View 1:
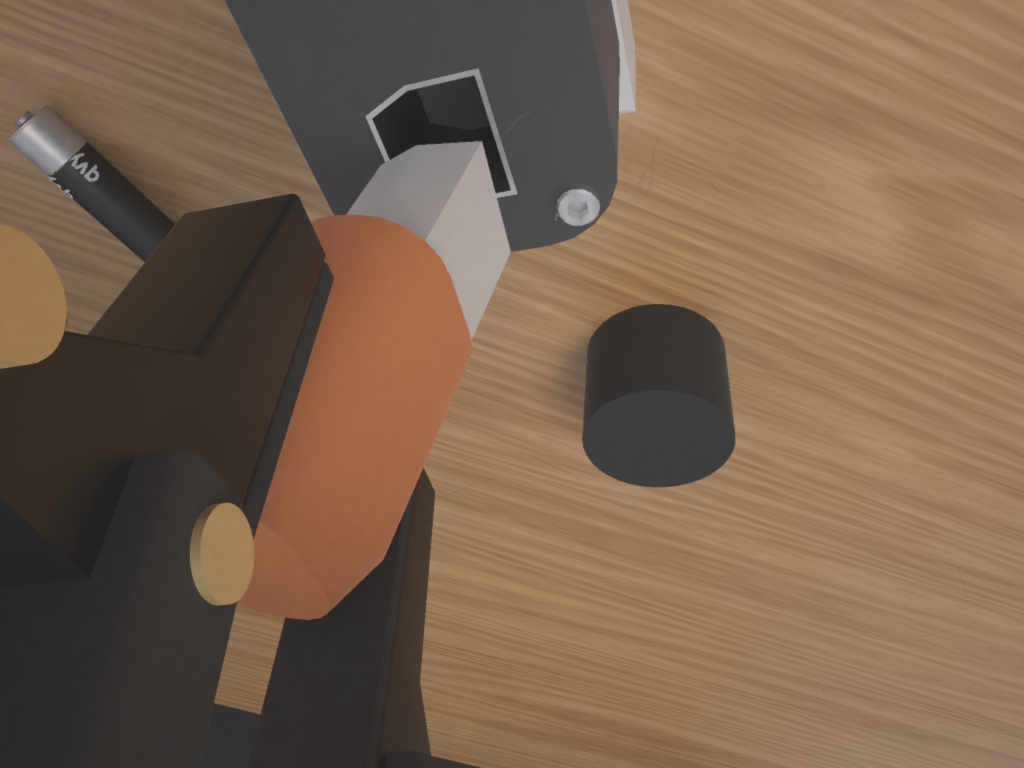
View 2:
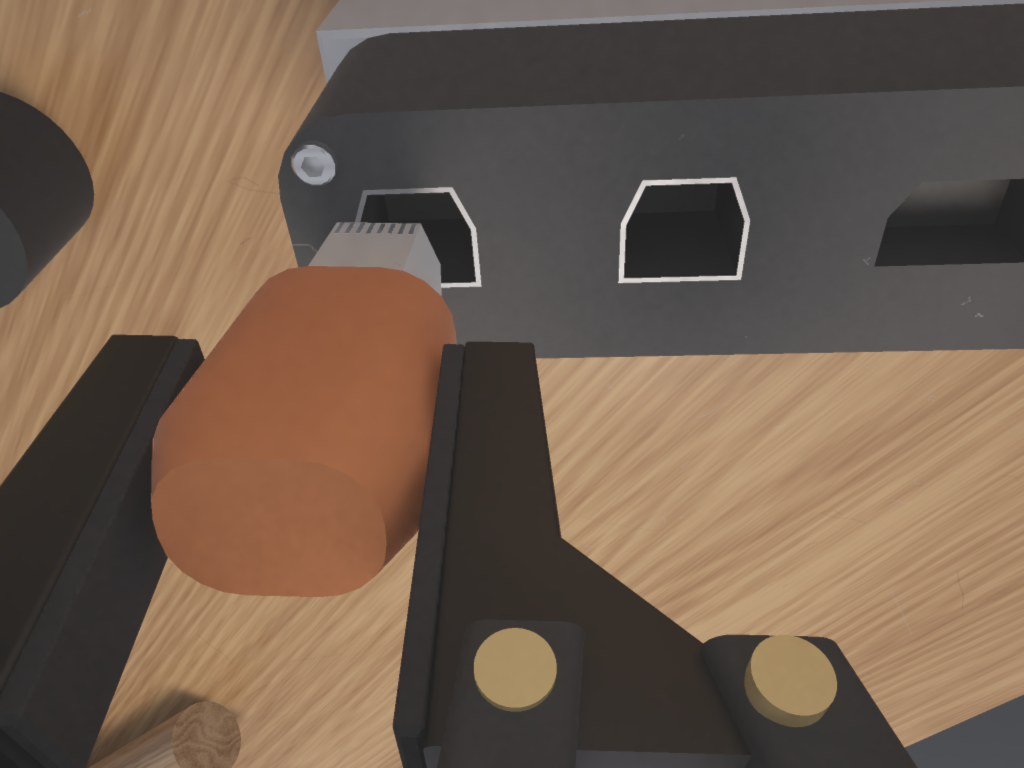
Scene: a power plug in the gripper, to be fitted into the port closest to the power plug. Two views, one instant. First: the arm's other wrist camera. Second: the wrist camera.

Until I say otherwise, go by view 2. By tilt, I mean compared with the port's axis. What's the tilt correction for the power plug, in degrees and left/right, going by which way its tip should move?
2° left
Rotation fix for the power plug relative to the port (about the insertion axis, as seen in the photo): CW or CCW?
CCW
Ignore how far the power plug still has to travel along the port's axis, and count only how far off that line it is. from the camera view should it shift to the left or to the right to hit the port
to the right
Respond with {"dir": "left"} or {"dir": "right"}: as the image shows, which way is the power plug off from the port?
{"dir": "left"}
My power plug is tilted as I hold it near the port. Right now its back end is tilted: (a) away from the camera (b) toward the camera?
b
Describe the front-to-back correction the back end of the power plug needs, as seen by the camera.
Leaning away from the camera
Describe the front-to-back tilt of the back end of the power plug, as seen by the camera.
Leaning toward the camera
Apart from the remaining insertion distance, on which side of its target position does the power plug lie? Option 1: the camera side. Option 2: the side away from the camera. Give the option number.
2
